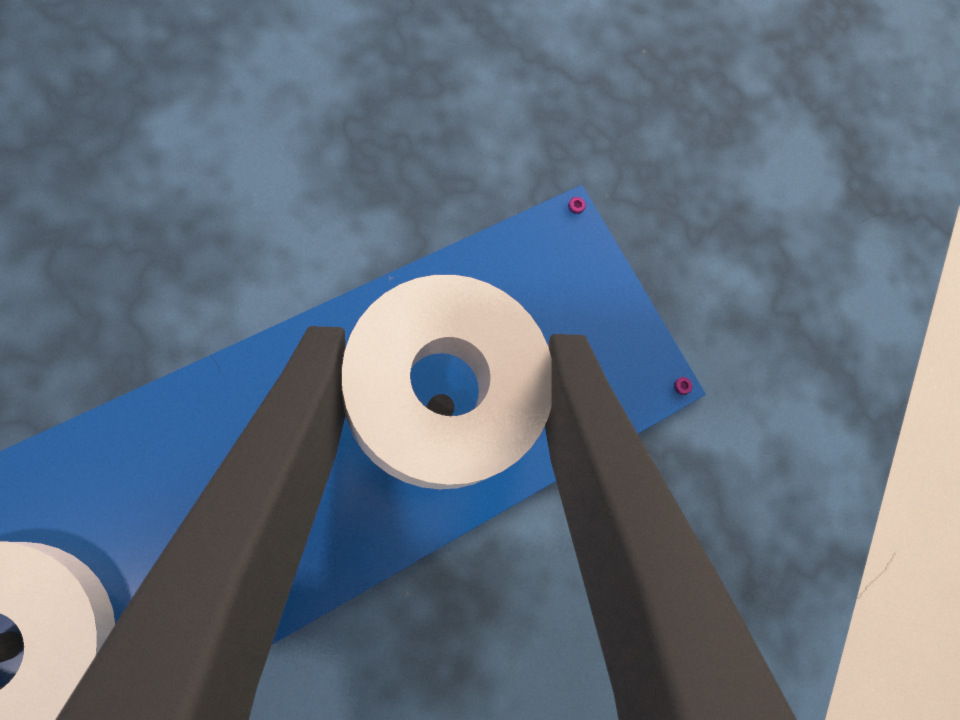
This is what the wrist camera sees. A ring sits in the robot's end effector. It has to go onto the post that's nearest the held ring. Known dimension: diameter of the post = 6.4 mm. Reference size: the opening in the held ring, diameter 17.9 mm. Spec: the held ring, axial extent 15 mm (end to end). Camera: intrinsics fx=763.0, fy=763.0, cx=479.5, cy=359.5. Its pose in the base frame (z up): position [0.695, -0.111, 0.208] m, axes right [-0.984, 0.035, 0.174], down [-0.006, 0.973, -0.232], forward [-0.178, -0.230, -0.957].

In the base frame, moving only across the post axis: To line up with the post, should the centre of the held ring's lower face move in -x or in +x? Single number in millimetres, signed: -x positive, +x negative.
-0.2
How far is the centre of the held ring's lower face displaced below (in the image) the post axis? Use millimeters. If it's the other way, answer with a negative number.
-4.2
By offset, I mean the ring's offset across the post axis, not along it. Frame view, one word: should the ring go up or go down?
down
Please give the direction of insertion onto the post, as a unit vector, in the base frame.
[0.00, 0.00, -1.00]
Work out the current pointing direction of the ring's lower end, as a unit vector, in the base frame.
[0.00, 0.00, -1.00]
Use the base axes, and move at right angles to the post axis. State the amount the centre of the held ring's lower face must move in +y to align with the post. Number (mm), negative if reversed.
4.2
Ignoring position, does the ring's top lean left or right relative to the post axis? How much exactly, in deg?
0°
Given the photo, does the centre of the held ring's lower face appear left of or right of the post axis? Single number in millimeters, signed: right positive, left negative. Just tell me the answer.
0.1
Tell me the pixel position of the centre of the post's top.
(441, 407)
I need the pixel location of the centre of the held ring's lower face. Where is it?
(441, 389)
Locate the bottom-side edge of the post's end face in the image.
(441, 420)
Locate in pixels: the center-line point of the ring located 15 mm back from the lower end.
(450, 376)
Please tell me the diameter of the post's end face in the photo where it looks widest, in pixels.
27 px
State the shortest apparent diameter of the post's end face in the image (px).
26 px
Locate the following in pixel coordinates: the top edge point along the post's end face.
(441, 393)
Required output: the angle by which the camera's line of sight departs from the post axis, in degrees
12°
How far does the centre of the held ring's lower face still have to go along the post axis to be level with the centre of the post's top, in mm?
Hard to tell when looking along the axis: probably 0 to 10 mm. A look from the side would help.
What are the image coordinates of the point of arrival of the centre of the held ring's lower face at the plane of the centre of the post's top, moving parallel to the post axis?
(441, 389)
